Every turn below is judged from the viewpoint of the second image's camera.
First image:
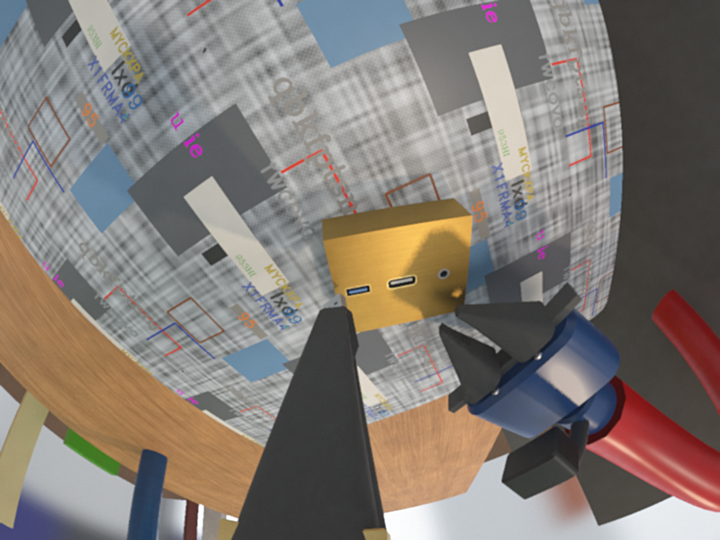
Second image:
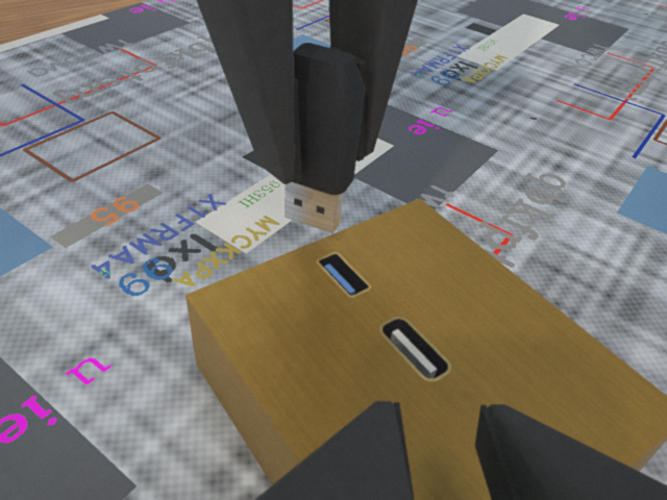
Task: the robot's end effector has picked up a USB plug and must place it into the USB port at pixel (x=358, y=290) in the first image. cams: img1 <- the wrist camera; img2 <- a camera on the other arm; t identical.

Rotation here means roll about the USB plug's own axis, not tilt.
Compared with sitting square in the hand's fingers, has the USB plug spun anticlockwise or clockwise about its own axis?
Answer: Anticlockwise
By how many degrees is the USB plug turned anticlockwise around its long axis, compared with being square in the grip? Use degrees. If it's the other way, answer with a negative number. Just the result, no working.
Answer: +31
